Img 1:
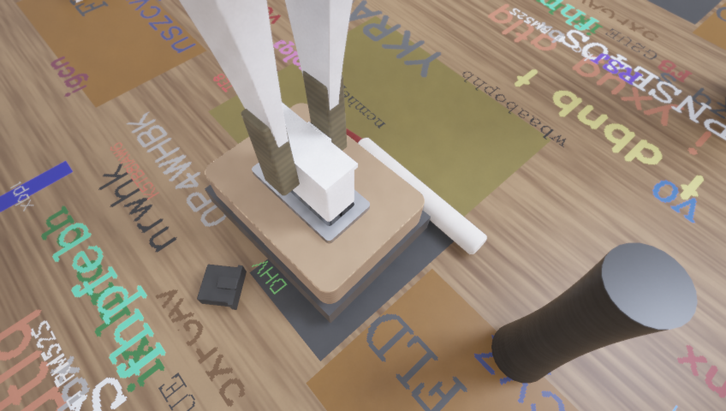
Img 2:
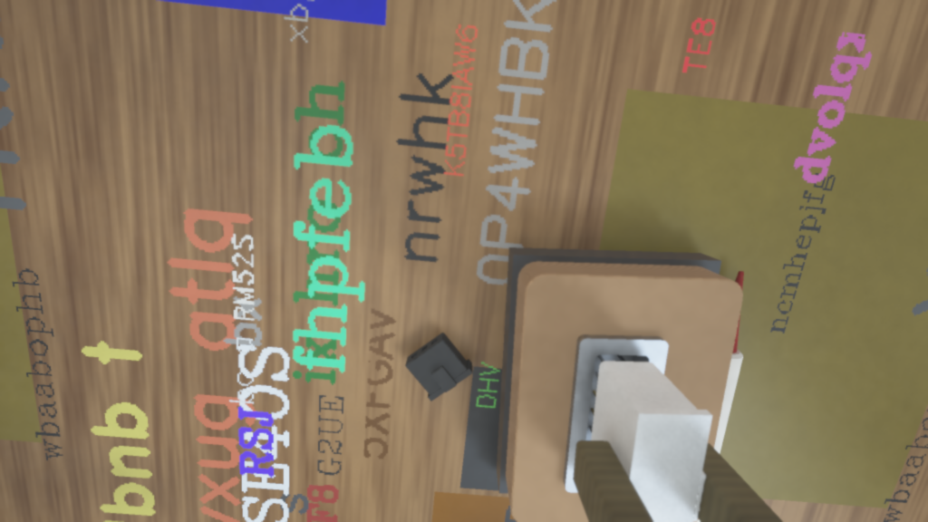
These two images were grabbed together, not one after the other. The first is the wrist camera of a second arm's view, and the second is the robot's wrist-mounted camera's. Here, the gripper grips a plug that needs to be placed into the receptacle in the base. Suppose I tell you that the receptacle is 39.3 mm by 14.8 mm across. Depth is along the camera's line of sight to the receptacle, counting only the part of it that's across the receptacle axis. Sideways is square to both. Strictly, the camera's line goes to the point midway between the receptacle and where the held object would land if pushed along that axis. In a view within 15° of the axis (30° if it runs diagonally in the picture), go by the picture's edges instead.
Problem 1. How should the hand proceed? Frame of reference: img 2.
It's lined up and straight, so push it straight in.

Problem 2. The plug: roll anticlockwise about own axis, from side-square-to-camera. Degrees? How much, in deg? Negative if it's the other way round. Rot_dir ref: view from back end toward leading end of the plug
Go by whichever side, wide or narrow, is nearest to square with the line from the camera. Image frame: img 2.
-33

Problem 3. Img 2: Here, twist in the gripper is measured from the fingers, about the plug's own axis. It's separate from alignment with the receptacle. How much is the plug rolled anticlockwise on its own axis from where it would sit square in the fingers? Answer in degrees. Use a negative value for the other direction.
0
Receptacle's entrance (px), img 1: (309, 186)
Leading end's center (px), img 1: (308, 181)
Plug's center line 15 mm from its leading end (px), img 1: (304, 159)
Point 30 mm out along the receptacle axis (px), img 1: (301, 139)
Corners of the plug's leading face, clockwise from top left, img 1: (264, 164), (290, 144), (355, 200), (328, 223)
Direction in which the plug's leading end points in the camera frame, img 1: [-0.01, 0.50, 0.87]
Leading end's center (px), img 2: (618, 427)
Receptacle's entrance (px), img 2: (614, 419)
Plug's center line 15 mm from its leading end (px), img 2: (642, 466)
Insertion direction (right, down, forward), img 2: [-0.01, -0.23, 0.97]
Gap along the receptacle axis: 3.2 mm
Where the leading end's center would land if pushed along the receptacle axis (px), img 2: (614, 419)
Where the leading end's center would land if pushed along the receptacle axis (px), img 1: (309, 186)
